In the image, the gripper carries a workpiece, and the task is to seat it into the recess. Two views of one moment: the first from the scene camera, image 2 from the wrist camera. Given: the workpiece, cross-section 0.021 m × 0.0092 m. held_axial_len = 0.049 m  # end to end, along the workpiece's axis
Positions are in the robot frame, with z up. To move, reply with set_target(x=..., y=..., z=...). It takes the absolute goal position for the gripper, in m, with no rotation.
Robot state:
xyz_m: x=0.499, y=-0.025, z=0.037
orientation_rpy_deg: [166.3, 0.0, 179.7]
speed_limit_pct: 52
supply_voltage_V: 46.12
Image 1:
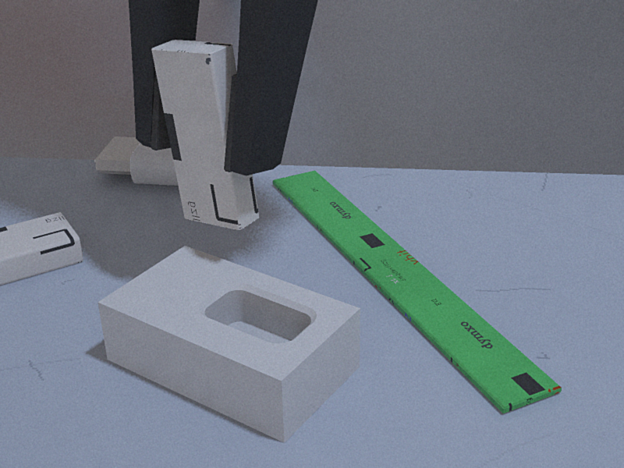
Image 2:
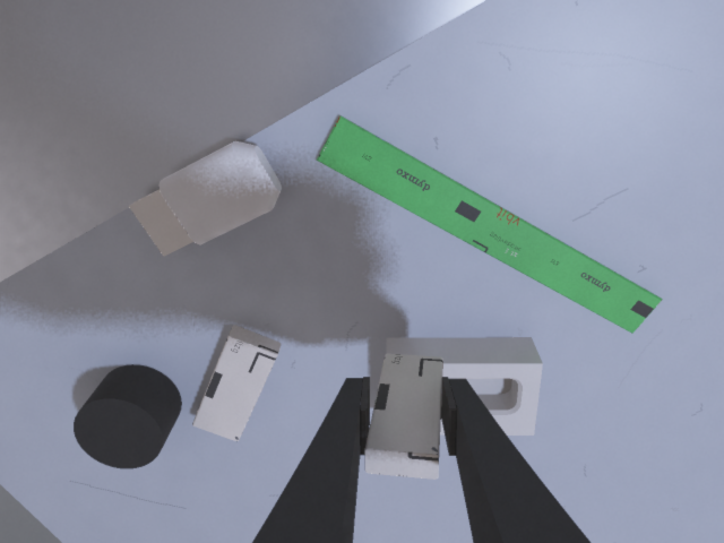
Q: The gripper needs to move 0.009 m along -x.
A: set_target(x=0.490, y=-0.025, z=0.037)
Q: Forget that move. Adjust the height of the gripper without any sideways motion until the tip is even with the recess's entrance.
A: set_target(x=0.499, y=-0.025, z=0.028)
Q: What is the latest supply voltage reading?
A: 46.12 V
